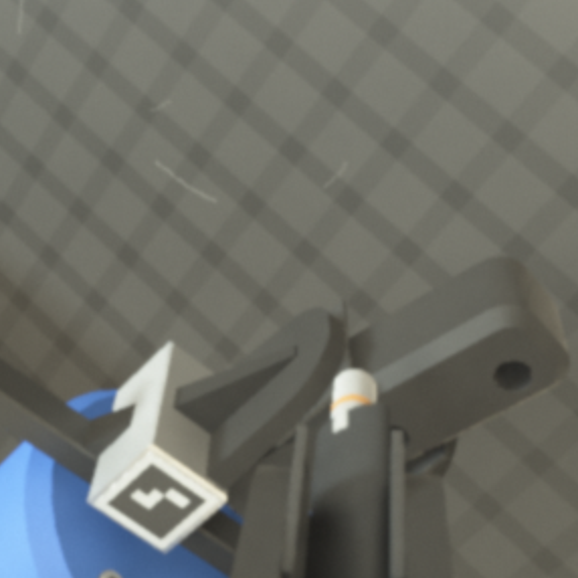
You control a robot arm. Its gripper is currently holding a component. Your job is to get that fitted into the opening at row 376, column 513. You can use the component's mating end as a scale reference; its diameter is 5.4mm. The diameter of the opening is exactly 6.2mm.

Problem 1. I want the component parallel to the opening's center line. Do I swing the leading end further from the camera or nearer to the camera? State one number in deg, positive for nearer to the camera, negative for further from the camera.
0
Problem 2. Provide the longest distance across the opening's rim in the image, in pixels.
40
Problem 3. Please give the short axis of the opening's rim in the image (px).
30
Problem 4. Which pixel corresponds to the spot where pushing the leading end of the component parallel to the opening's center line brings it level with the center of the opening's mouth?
(359, 286)
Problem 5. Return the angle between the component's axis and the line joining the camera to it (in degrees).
41
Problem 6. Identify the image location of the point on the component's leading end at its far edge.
(357, 400)
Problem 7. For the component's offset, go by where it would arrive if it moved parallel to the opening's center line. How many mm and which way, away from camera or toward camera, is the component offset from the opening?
18.7 mm toward the camera.
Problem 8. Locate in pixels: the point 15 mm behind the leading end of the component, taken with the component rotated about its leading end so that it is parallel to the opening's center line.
(350, 471)
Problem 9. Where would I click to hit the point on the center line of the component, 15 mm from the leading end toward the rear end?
(350, 471)
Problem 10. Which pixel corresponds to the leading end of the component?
(355, 384)
